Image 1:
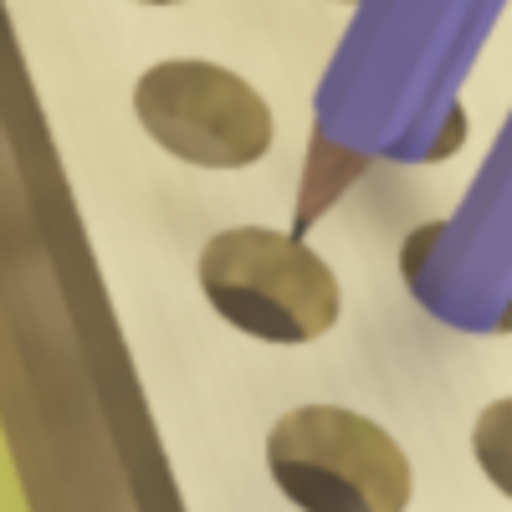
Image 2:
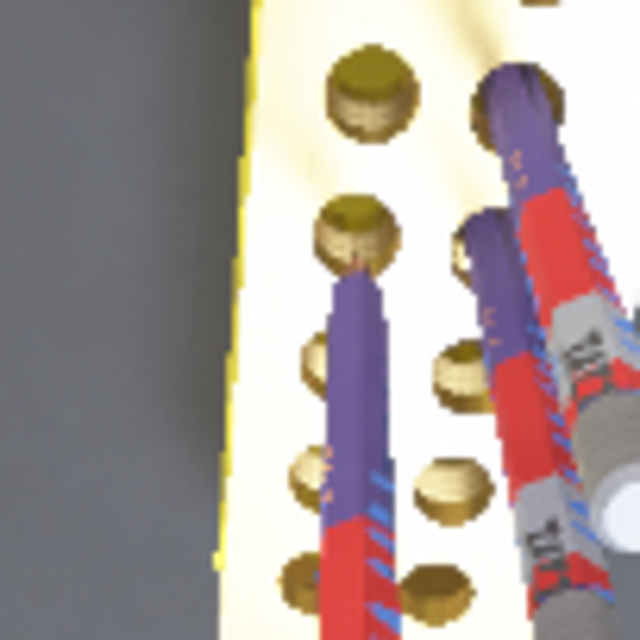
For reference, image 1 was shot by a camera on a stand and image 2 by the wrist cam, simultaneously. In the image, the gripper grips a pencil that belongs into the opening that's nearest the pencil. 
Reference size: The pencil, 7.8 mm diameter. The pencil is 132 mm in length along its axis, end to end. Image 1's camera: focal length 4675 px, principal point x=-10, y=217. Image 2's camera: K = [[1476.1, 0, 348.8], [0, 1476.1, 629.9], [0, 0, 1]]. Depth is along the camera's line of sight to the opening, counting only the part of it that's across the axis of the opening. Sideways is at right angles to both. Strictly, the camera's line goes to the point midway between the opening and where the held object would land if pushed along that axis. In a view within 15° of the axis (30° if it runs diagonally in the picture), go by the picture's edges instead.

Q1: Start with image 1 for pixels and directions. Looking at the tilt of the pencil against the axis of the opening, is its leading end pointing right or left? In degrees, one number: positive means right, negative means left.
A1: 0
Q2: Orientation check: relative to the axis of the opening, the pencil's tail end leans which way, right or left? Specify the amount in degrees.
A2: 0 deg
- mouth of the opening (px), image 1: x=269, y=284
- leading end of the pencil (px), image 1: x=293, y=240
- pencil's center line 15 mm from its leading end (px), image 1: x=354, y=120
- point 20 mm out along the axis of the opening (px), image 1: x=351, y=127
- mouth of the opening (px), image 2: x=356, y=237
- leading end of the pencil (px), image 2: x=356, y=254
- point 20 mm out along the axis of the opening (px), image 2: x=356, y=297
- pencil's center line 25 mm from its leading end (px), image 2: x=356, y=333
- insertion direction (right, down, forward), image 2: [0.00, -0.58, 0.81]
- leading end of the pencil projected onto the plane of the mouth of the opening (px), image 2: x=356, y=238
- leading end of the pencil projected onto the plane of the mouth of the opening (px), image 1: x=270, y=285
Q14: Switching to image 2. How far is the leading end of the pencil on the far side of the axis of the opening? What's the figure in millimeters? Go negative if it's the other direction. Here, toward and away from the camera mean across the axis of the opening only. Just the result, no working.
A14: 0.0
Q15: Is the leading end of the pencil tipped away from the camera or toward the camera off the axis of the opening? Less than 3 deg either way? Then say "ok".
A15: ok
